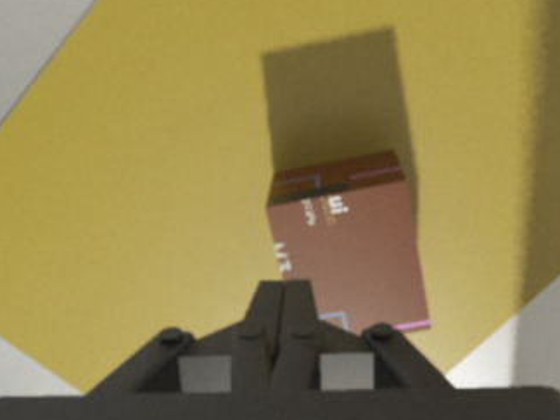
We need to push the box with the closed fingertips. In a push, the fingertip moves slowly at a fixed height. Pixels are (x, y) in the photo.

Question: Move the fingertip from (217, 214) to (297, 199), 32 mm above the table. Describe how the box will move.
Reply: It slides, and turns clockwise by about 30° (seen from above).

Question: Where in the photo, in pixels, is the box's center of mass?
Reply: (349, 247)

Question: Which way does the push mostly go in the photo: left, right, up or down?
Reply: right
